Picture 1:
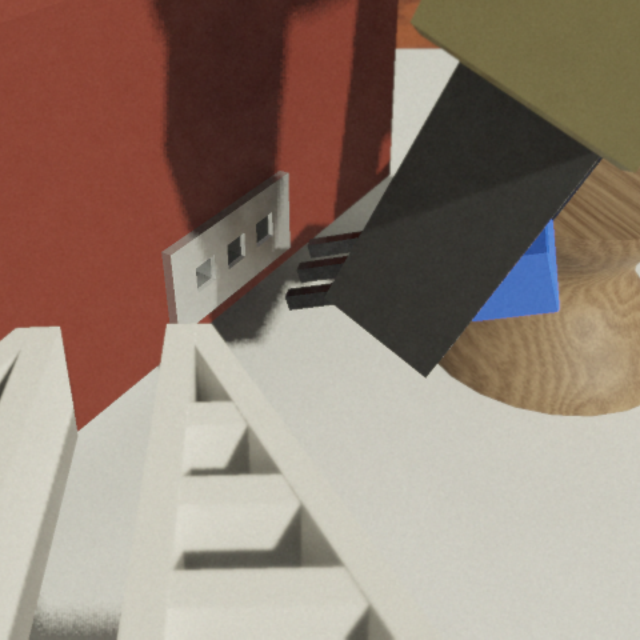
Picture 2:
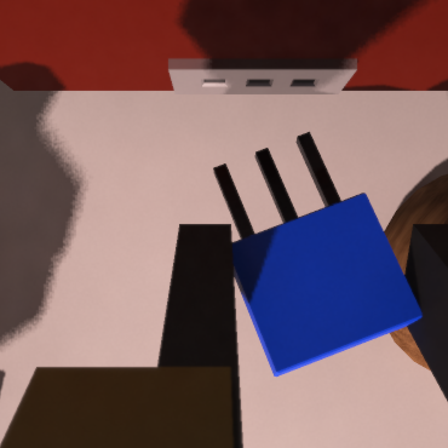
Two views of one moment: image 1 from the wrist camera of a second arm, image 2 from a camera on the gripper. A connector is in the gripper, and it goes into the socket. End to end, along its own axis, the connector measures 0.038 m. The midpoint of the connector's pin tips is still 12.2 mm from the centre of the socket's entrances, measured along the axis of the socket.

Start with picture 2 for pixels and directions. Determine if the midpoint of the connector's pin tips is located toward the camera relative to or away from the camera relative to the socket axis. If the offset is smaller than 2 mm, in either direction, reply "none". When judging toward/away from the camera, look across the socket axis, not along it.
none
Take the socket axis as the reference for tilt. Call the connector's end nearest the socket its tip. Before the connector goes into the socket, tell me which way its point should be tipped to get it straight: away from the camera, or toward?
Toward
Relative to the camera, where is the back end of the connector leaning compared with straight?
Toward the camera
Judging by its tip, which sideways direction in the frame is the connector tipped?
Left
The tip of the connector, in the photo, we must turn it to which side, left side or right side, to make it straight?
right
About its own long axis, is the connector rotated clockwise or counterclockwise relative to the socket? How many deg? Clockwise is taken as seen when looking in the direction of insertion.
0°
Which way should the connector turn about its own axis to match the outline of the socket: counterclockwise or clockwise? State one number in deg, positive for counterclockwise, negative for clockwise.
0
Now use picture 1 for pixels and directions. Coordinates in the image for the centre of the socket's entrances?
[236, 251]
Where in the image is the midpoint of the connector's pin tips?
[300, 272]
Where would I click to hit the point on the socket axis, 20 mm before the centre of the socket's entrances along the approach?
[341, 288]
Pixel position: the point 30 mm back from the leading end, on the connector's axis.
[495, 245]
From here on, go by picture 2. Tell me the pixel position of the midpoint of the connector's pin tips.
[261, 152]
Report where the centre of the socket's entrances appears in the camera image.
[259, 82]
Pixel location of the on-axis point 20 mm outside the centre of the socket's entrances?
[259, 196]
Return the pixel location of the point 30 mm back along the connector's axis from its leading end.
[327, 305]
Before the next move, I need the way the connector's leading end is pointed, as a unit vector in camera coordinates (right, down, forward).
[-0.36, -0.91, 0.22]
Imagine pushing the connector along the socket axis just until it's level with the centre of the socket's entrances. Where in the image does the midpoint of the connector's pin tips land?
[261, 83]
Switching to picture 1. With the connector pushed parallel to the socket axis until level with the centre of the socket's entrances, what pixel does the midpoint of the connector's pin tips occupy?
[237, 250]
